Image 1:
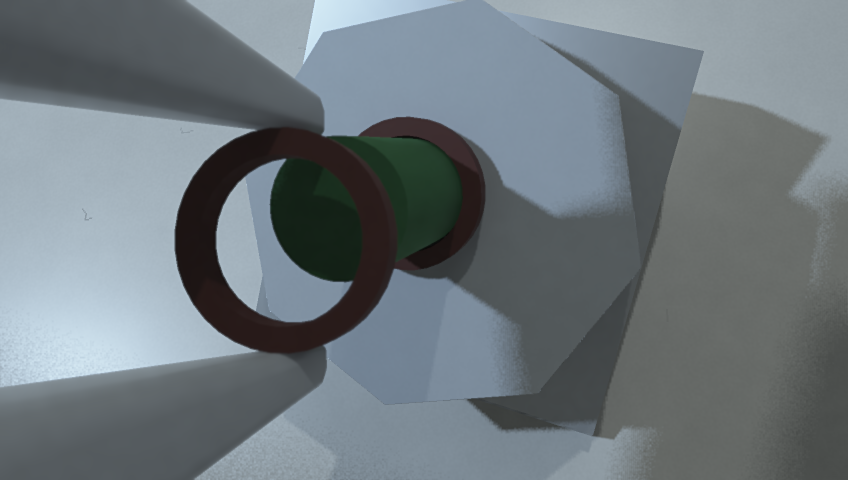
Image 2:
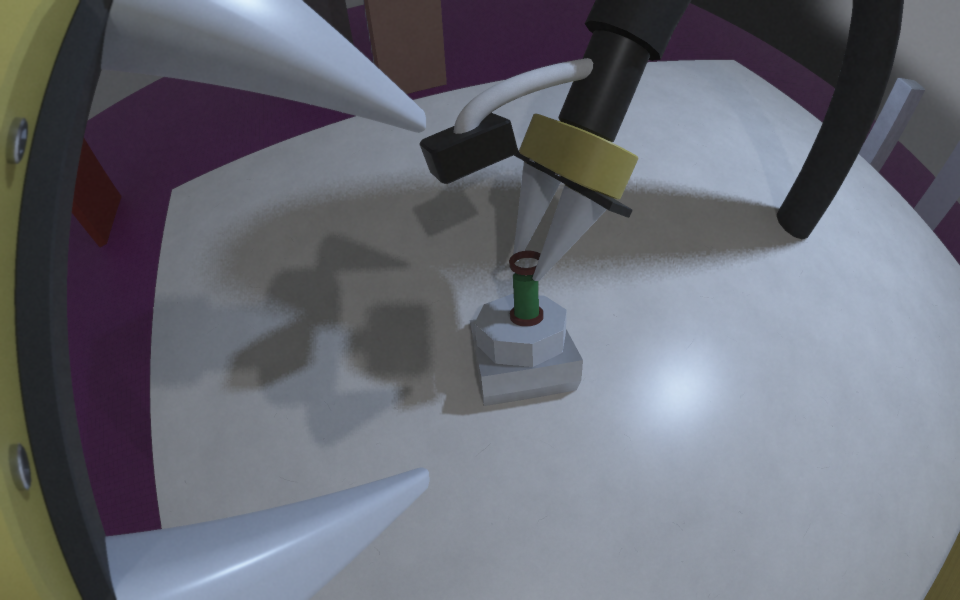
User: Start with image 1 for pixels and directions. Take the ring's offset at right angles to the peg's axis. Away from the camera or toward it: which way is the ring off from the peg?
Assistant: away

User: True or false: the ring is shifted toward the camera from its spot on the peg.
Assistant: False

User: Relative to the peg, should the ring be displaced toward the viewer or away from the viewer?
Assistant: Toward the viewer

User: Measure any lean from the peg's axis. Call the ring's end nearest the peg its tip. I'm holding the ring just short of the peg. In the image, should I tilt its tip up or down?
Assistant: Up

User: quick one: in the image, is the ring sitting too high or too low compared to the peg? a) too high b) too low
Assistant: b

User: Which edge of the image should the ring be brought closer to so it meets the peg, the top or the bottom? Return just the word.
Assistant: top

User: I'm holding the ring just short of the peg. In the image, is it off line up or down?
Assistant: down

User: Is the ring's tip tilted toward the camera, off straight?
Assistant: No.

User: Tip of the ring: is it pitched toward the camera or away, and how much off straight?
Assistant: Away, 6°
